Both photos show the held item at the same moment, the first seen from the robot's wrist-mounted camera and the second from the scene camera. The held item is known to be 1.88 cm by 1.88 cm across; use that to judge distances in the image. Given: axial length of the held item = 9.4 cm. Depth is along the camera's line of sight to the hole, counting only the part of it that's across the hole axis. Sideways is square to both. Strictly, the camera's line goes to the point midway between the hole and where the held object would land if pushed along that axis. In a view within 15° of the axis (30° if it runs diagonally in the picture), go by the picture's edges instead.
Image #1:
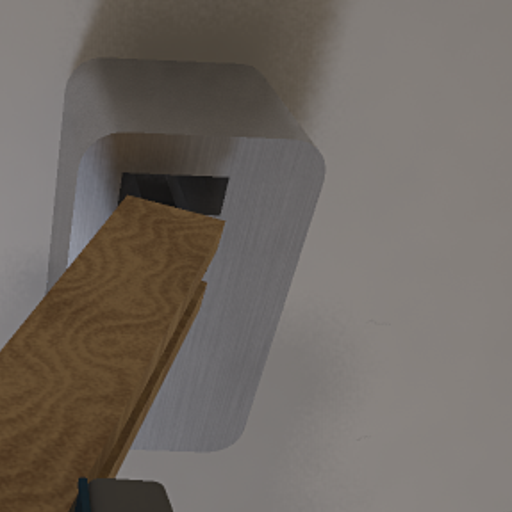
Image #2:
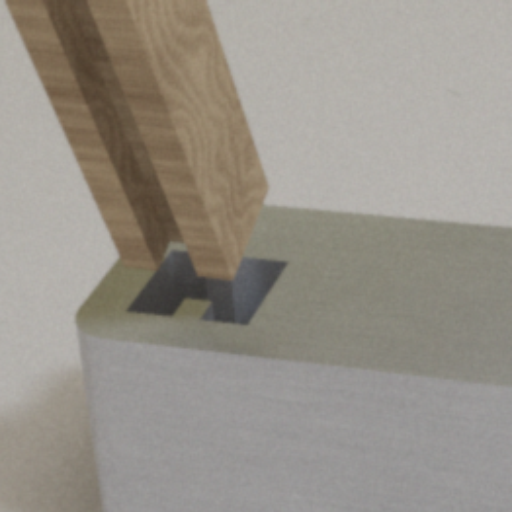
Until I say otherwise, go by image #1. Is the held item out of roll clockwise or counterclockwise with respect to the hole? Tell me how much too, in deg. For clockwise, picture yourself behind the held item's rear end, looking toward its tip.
2° clockwise

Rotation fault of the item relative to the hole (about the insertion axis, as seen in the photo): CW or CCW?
CW

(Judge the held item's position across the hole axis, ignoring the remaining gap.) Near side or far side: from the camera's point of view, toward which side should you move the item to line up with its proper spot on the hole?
Far side

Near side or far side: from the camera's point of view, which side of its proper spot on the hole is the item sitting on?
Near side

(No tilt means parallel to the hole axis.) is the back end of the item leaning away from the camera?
no

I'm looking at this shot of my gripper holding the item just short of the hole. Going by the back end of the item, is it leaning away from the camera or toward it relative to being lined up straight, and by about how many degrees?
Toward the camera, 12°

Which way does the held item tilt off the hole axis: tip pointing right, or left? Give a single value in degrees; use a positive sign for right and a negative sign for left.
21

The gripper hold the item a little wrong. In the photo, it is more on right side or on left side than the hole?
Left side
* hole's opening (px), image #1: (166, 224)
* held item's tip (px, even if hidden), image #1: (165, 251)
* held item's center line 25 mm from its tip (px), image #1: (127, 310)
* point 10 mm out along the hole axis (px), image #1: (174, 247)
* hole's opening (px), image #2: (208, 286)
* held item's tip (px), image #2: (198, 230)
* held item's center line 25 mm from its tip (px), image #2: (158, 127)
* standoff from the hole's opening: 11.3 mm
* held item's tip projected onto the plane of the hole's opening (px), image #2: (204, 291)
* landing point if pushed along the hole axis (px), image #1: (157, 223)

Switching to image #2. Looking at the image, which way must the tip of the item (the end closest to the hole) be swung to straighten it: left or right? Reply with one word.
left
